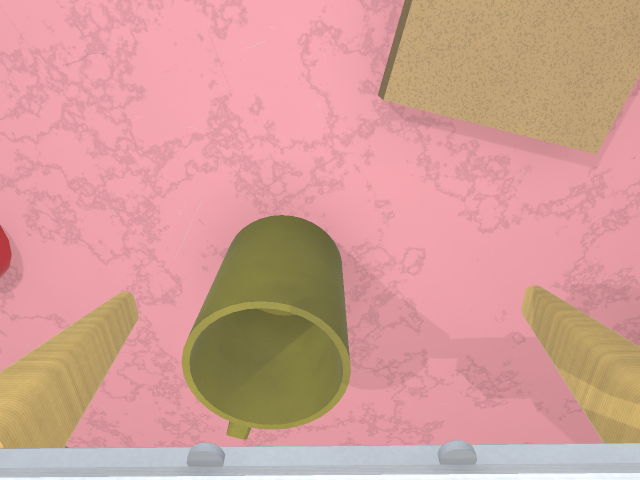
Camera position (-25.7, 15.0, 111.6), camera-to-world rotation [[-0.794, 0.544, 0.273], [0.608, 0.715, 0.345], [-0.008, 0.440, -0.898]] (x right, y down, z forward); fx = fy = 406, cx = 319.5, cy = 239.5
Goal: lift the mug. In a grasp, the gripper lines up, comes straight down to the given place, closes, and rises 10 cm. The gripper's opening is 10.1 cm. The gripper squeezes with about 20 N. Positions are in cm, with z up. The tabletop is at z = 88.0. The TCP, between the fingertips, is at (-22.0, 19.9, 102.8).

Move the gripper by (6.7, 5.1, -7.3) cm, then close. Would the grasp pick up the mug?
Yes.
